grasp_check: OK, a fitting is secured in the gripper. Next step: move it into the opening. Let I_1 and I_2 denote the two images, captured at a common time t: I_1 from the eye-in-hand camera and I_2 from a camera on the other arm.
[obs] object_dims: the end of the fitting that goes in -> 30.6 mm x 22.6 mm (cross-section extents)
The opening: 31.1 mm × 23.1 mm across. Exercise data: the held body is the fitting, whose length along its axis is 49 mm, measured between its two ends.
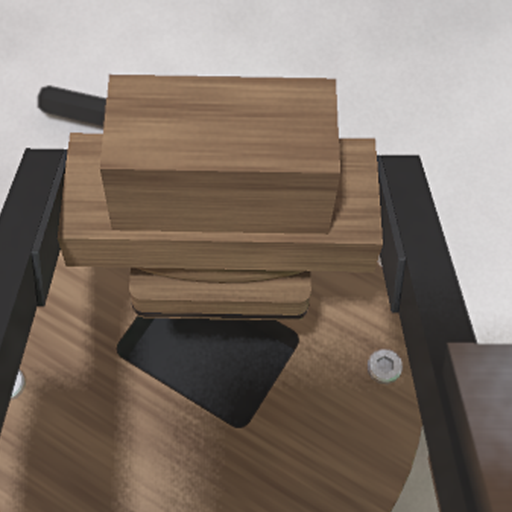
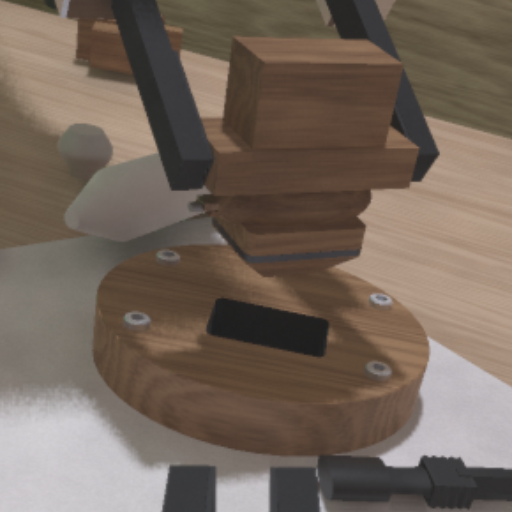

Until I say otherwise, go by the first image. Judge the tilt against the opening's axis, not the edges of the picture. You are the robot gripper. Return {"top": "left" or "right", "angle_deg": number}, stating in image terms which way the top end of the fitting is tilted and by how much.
{"top": "right", "angle_deg": 3}

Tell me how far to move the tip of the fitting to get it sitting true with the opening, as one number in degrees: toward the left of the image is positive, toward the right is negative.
-3°

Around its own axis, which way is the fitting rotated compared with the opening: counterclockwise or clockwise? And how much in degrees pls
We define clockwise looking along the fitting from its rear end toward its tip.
counterclockwise, 31°

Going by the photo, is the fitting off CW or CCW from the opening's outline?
It's off 31° CCW.

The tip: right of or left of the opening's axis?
right

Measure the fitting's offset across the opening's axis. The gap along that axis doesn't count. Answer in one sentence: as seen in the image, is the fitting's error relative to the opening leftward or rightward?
Its error is rightward.

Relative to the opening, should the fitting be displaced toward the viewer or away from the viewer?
Toward the viewer

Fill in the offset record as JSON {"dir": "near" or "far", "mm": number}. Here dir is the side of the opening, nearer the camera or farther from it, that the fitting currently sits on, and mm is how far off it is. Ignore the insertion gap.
{"dir": "far", "mm": 5.3}

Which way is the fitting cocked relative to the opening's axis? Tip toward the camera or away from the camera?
toward
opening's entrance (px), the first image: (207, 344)
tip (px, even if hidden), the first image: (221, 277)
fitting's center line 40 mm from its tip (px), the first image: (221, 158)
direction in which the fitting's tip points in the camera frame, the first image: [0.00, 0.50, 0.87]
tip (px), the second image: (281, 264)
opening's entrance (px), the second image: (269, 326)
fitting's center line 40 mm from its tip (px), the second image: (310, 96)
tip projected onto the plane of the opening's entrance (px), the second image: (266, 337)
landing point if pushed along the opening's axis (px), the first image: (225, 316)

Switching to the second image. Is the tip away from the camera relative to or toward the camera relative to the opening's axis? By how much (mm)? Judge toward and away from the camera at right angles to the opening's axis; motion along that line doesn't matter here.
toward, 6.7 mm

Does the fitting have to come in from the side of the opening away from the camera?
No
